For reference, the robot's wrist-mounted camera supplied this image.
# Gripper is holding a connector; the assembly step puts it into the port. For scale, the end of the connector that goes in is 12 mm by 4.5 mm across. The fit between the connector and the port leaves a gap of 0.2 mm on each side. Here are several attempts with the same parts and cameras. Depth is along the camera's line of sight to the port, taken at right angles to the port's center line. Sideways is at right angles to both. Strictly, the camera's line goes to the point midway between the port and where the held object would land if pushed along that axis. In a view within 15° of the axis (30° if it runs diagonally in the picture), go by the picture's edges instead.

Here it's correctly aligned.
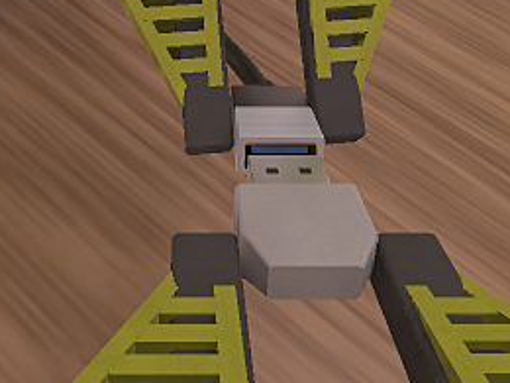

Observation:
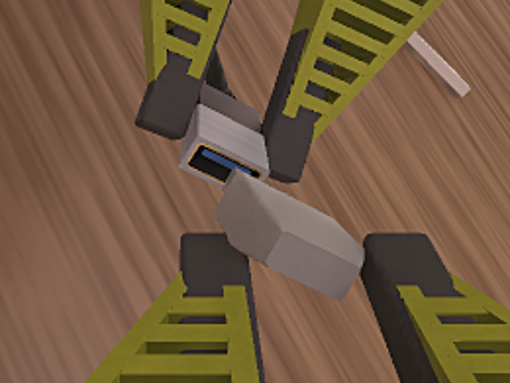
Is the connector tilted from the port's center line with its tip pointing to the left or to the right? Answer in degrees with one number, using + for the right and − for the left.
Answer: -10
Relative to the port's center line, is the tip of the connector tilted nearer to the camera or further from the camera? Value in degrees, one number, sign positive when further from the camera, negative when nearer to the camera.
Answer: 15
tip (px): (257, 193)
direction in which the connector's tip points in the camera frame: [-0.14, -0.21, 0.97]

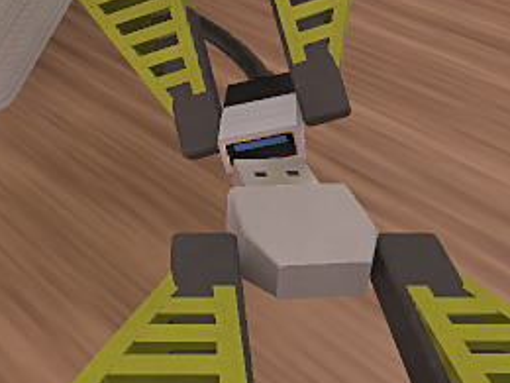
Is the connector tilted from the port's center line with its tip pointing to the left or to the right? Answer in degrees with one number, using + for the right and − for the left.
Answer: -14
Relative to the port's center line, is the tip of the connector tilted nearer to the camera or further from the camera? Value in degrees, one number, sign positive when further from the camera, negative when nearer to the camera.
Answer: 5
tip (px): (267, 169)
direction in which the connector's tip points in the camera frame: [-0.14, -0.40, 0.90]

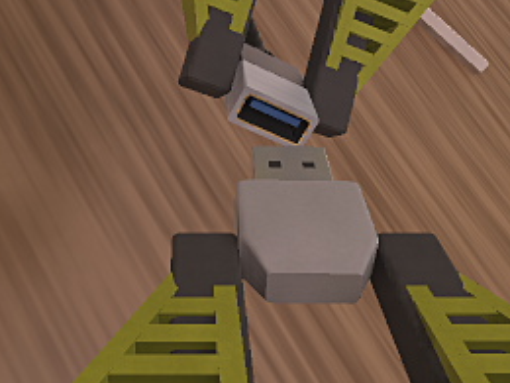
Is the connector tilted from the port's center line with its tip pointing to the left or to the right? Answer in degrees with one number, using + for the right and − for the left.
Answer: 2
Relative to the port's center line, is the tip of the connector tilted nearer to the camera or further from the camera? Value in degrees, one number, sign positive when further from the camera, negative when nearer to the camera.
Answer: -3
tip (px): (286, 157)
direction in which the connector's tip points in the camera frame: [0.01, -0.51, 0.86]

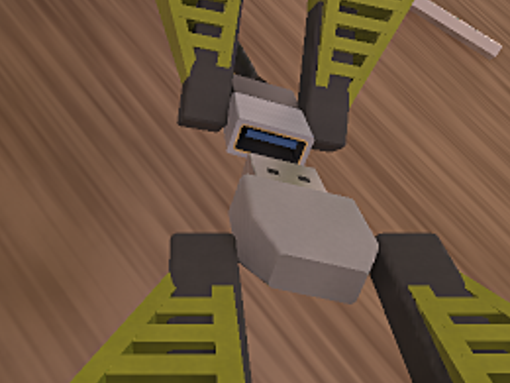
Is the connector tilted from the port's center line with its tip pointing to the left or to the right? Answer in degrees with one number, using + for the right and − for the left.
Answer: -2
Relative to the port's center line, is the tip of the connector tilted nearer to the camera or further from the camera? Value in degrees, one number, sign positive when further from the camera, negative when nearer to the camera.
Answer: 1
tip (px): (278, 171)
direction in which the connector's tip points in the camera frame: [-0.05, -0.39, 0.92]

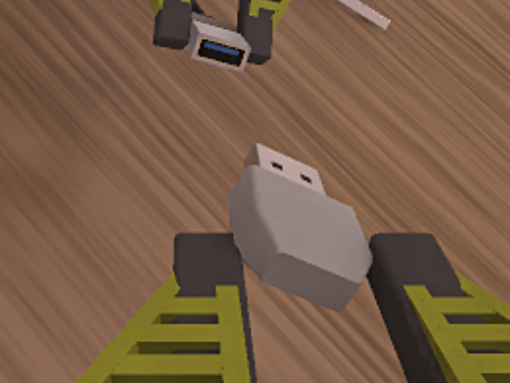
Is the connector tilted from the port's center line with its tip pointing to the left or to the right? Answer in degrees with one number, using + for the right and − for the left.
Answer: 8
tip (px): (280, 166)
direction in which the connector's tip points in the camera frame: [-0.01, -0.43, 0.90]

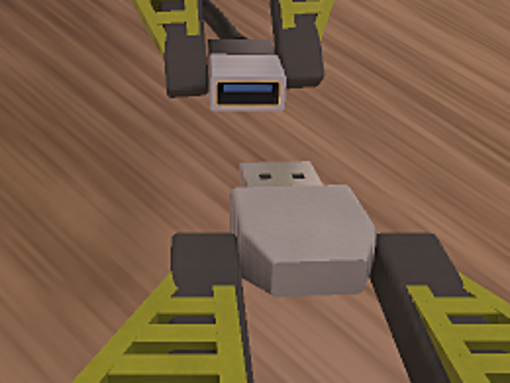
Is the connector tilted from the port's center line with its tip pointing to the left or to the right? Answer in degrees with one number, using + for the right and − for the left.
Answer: -4
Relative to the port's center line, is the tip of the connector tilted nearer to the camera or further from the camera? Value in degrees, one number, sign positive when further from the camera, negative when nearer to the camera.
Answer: 3
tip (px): (274, 173)
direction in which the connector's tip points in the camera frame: [-0.07, -0.37, 0.93]

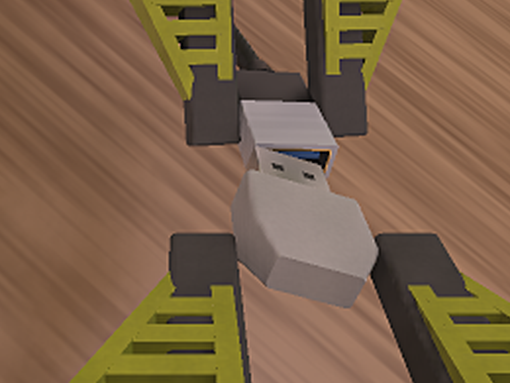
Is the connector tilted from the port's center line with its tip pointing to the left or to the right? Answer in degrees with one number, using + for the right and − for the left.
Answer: 3
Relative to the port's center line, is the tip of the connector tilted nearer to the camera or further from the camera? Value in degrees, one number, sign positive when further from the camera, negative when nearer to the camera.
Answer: 13
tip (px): (283, 166)
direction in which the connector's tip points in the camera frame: [-0.01, -0.43, 0.90]
